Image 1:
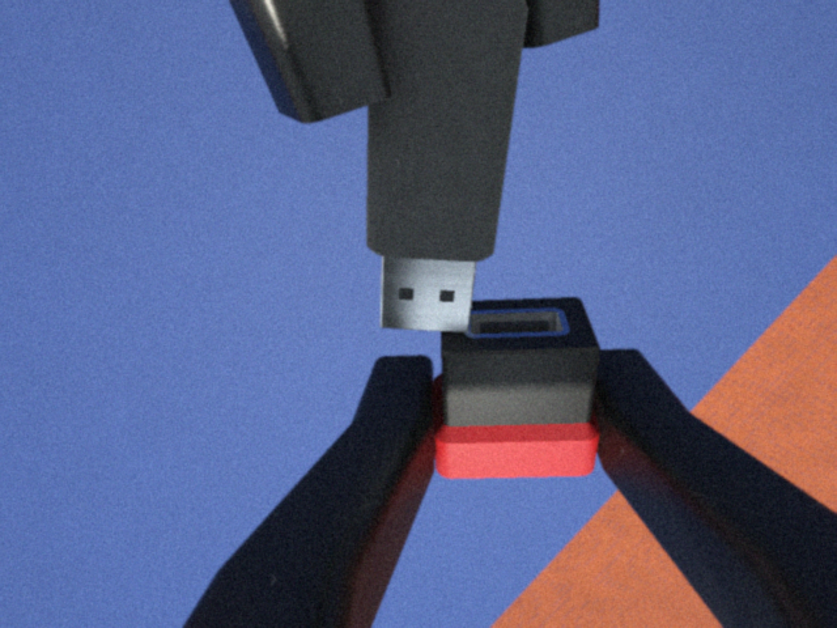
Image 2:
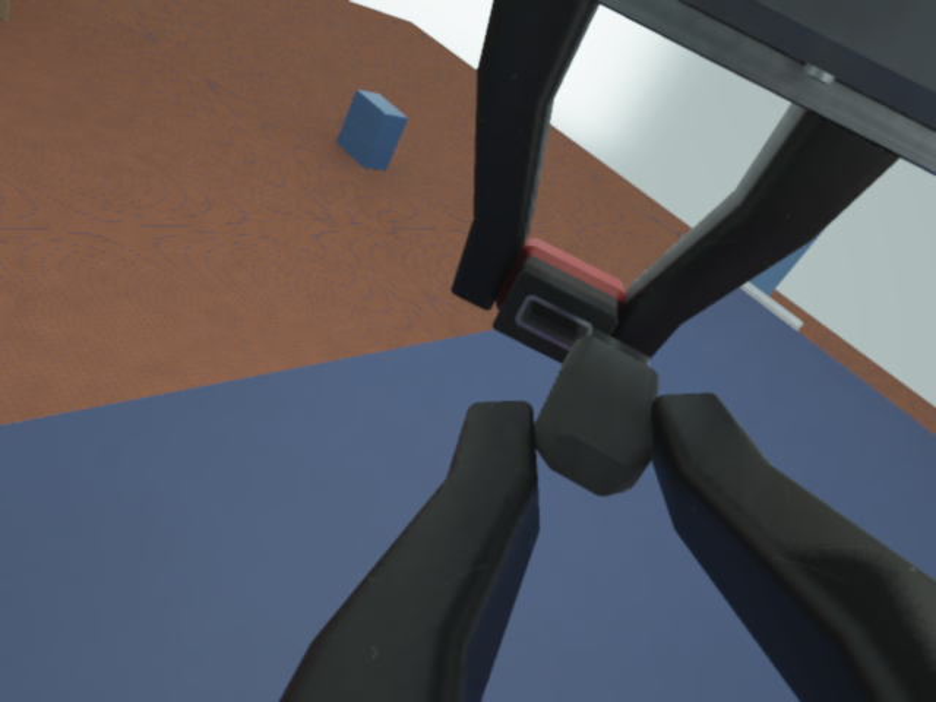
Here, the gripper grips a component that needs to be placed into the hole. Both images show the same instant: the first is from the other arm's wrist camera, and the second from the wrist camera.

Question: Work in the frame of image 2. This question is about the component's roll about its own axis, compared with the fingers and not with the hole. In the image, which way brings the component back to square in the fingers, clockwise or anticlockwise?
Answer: anticlockwise

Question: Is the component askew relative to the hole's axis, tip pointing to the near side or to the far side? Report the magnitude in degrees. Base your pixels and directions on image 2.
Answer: Far side, 2°

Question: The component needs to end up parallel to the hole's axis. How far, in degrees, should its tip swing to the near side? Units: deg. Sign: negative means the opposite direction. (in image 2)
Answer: 2

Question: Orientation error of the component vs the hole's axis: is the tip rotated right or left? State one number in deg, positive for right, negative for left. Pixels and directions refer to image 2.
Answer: 6

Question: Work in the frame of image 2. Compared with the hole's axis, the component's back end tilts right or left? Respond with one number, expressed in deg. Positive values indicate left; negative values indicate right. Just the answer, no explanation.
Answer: 6

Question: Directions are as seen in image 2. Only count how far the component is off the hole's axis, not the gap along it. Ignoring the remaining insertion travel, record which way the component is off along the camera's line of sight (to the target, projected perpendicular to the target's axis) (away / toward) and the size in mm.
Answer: Away, 4.2 mm

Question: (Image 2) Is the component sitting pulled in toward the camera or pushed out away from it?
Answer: Pushed out away from the camera, 4.2 mm.

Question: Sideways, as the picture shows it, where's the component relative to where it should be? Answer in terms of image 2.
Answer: Too far right

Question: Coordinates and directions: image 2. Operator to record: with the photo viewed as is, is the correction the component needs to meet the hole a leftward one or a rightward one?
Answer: Leftward
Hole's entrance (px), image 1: [515, 322]
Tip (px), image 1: [423, 322]
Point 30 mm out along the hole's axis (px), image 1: [524, 102]
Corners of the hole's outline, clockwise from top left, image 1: [469, 314], [557, 311], [563, 331], [471, 334]
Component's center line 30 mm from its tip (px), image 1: [440, 97]
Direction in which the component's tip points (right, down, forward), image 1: [-0.06, 0.84, 0.54]
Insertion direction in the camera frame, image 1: [0.05, 0.83, 0.55]
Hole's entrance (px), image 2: [553, 324]
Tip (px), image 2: [616, 351]
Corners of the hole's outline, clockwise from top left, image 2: [530, 298], [589, 328], [576, 349], [519, 320]
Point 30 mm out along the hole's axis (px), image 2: [540, 389]
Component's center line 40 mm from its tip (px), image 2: [589, 447]
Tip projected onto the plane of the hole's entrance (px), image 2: [615, 349]
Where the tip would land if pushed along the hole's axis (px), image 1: [424, 330]

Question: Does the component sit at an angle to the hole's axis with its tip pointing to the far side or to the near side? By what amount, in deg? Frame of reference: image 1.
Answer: Near side, 1°

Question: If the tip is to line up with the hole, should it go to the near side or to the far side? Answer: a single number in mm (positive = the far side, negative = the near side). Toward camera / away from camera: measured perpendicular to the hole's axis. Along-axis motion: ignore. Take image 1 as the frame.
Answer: 1.8

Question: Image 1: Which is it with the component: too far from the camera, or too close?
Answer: Too close to the camera, 1.8 mm.
